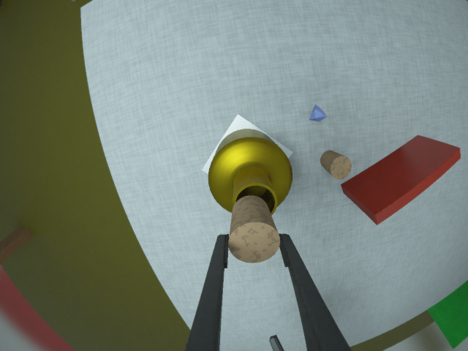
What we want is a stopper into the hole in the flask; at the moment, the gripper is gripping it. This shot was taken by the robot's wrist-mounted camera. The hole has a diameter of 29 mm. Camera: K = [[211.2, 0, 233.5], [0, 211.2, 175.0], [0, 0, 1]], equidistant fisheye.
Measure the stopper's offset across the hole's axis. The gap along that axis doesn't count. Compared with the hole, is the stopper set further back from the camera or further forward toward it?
Further back
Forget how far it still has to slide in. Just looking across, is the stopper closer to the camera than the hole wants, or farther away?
farther away
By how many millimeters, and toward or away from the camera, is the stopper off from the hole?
5.0 mm away from the camera.
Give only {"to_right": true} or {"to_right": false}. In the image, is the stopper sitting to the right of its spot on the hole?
{"to_right": false}
